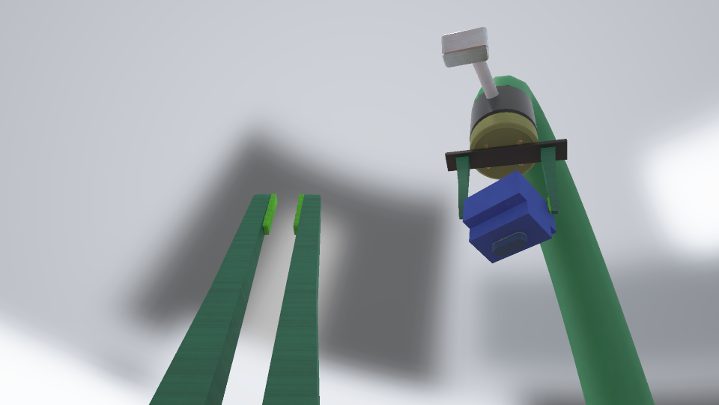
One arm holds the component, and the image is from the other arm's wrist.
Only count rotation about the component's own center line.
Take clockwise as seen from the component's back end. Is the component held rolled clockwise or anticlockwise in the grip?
clockwise
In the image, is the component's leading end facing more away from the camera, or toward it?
toward
